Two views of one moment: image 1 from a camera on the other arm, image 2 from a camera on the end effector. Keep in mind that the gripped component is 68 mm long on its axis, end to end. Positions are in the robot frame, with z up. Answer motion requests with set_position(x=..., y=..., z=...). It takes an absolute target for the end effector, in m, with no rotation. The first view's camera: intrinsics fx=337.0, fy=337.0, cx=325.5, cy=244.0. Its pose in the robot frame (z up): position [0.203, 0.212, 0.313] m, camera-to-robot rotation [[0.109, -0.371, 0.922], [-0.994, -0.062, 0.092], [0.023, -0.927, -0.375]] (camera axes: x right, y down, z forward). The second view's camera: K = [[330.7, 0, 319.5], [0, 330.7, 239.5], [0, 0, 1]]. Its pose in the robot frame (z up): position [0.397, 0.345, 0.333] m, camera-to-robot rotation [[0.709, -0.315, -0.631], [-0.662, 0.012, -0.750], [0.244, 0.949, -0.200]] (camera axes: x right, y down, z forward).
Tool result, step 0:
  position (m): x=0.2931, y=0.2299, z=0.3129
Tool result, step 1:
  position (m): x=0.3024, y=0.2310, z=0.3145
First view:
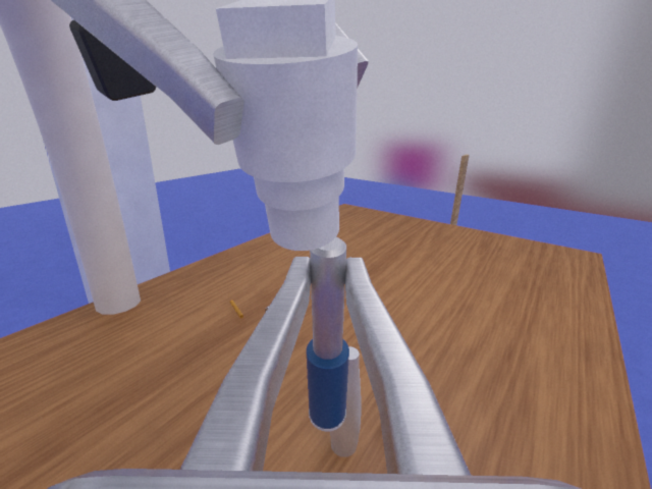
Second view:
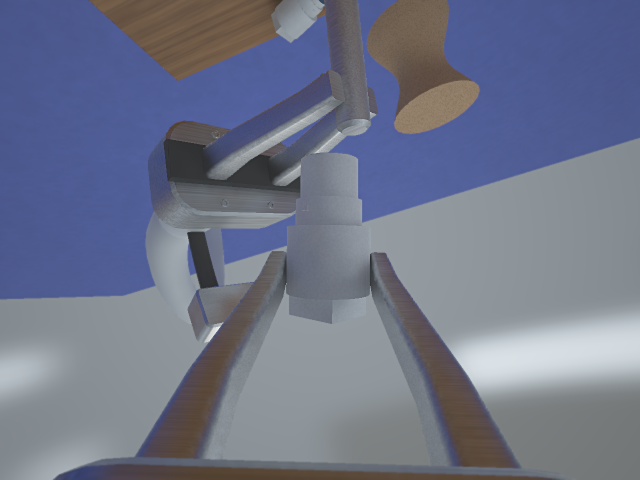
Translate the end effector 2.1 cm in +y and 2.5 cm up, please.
set_position(x=0.3024, y=0.2520, z=0.3395)

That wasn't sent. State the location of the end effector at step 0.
x=0.2931, y=0.2299, z=0.3129
